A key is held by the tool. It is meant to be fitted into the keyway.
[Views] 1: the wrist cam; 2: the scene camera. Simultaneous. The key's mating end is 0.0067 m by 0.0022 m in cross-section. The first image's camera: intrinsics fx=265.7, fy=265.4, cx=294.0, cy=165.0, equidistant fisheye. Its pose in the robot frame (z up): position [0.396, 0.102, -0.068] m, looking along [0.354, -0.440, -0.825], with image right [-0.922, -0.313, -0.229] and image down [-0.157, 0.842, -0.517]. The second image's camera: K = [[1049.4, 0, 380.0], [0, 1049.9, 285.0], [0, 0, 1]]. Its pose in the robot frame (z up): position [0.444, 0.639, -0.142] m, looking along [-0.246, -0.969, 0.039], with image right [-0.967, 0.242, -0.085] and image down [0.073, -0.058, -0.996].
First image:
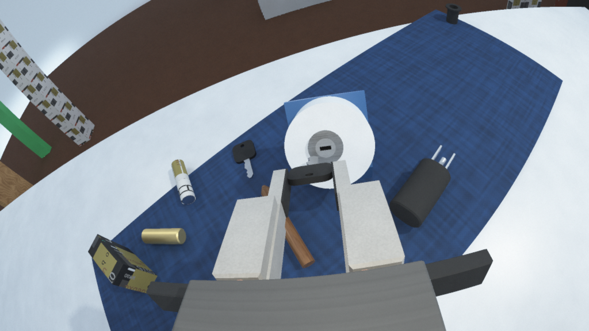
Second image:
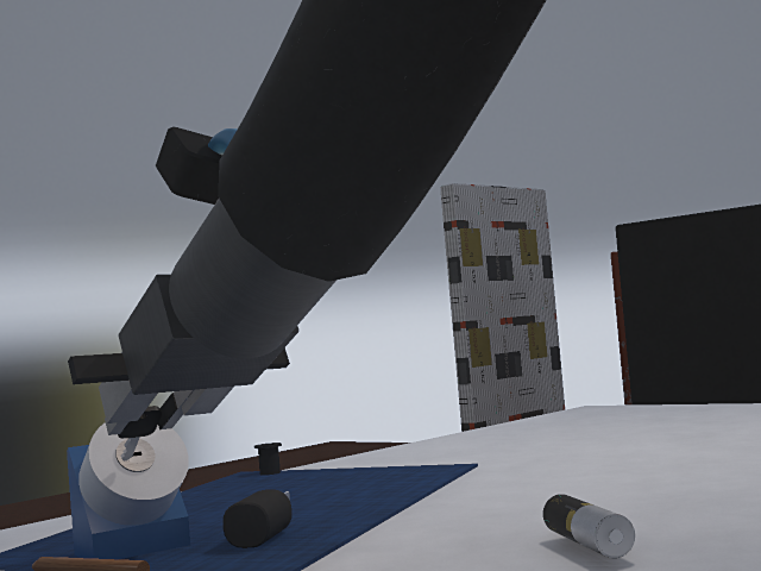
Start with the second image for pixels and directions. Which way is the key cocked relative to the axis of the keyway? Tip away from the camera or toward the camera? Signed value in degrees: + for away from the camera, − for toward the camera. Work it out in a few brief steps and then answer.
If it were straight, the key would be seen about 35° from end-on
It's seen about 41° from end-on
Its back end leans 41 - 35 = 6° away from the camera, so its tip points toward the camera
=> -6

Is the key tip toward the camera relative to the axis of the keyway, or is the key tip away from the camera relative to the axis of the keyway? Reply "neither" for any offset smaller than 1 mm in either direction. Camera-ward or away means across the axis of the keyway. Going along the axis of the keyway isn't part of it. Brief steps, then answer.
The second image: tip at (124, 459), keyway at (135, 454)
The first image: tip at (312, 157), keyway at (325, 148)
Let g be the gap along the axis, d the offset away from the second image's camera, and s the offset to the right in the second image
s ≈ -4.7 mm
In the second image it looks -5.1 mm out along the axis: 0.58 g + 0.82 d + 0.01 s = -5.1
In the first image it looks 6.7 mm out along the axis: 0.32 g - 0.88 d + 0.35 s = 6.7
Solving: g = 3.1 mm, d = -8.4 mm
=> Toward

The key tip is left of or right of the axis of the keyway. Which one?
Left
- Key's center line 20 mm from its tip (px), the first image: (311, 166)
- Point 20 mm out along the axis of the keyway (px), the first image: (324, 159)
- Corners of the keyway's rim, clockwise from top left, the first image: (319, 146), (330, 145), (331, 149), (320, 150)
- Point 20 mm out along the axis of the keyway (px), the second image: (144, 434)
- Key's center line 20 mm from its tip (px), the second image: (133, 436)
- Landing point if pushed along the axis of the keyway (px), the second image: (123, 462)
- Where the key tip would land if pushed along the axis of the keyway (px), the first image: (313, 156)

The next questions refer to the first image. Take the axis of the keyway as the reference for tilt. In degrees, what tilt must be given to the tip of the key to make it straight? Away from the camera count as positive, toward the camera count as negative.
-7°

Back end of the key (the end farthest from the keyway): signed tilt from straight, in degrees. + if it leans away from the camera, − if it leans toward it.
-7°

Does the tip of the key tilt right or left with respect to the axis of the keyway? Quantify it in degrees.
Left, 1°

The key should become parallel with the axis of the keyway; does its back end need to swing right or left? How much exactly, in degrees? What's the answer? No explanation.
Left, 1°
